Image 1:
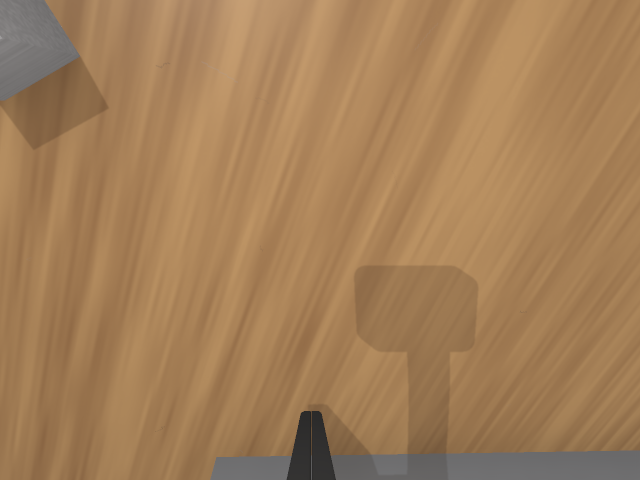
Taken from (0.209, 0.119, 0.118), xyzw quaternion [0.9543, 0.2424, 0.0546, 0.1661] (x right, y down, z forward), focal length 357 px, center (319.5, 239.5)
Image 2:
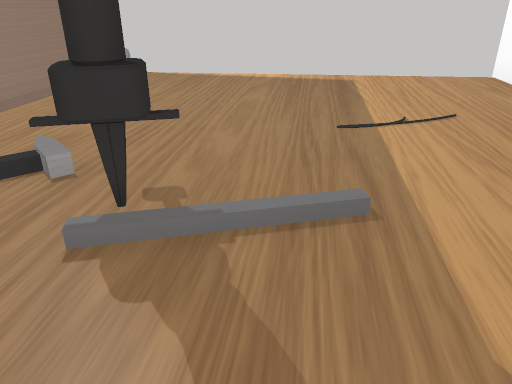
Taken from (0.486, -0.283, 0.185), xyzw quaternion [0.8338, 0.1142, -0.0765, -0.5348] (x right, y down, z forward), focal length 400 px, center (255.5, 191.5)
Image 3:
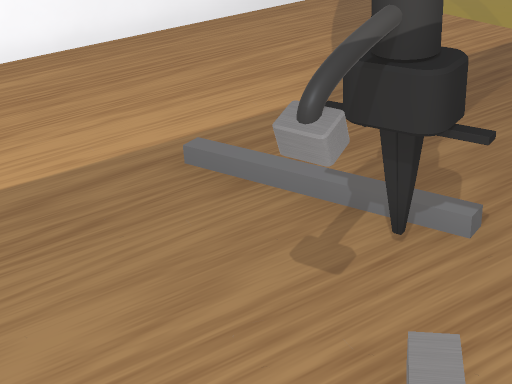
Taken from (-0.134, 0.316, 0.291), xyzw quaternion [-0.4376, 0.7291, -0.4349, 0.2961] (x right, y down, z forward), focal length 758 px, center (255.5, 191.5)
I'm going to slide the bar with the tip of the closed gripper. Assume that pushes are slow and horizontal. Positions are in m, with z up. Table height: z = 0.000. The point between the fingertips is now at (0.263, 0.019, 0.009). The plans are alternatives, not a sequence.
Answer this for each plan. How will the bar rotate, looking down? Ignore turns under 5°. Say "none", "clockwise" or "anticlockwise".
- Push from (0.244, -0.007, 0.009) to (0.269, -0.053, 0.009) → anticlockwise
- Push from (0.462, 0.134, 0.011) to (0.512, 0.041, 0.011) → clockwise
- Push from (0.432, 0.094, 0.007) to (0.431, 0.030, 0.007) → clockwise
